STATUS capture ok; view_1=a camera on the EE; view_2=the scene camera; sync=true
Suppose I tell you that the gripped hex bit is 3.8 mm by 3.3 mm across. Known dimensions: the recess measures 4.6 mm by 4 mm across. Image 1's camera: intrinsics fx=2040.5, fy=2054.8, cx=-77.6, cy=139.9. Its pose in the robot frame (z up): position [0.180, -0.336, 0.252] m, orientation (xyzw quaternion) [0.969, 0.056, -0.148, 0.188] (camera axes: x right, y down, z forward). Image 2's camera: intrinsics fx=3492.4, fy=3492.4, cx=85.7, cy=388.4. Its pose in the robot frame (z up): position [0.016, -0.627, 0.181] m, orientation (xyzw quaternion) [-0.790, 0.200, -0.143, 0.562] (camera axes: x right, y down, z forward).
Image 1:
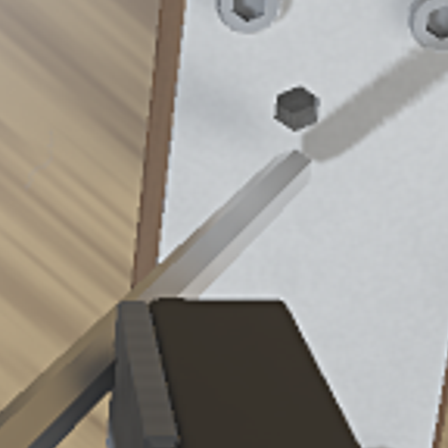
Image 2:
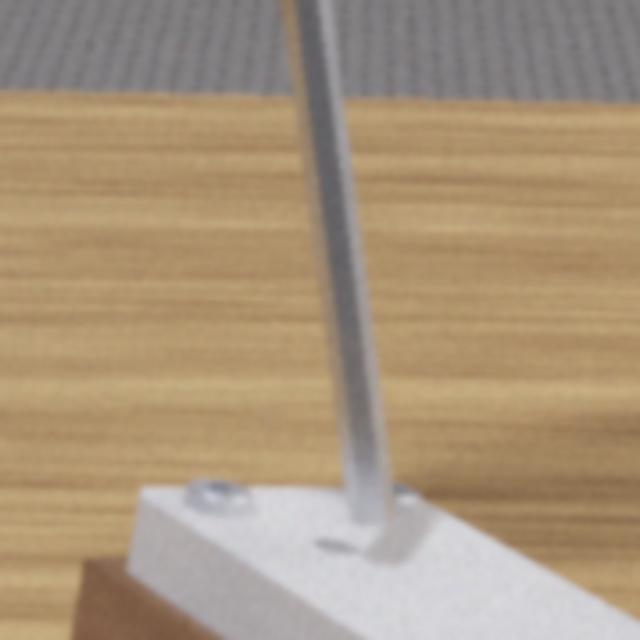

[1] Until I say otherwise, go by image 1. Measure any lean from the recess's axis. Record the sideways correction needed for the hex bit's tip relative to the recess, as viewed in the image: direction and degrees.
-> Left, 14°
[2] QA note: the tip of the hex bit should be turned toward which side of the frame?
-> Left
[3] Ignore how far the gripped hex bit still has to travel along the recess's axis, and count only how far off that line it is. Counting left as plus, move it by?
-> -0.9 mm
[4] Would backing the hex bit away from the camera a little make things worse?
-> Yes
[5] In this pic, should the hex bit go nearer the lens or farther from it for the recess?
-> Nearer
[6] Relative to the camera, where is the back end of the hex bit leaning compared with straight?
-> Toward the camera
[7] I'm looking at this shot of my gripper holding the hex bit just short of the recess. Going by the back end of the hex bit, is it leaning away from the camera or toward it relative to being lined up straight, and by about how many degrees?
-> Toward the camera, 11°
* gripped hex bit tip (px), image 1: [293, 168]
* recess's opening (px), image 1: [297, 108]
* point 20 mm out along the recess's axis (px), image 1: [306, 195]
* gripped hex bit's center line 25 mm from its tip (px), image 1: [223, 237]
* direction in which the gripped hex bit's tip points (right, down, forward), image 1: [0.39, -0.21, 0.90]
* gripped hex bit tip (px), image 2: [373, 521]
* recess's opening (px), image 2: [336, 546]
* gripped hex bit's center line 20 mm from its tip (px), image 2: [342, 284]
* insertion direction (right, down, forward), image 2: [-0.16, 0.96, 0.24]
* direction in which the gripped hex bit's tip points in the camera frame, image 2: [0.14, 0.96, 0.26]
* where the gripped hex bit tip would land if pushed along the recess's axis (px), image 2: [365, 564]
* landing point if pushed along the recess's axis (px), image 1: [292, 153]
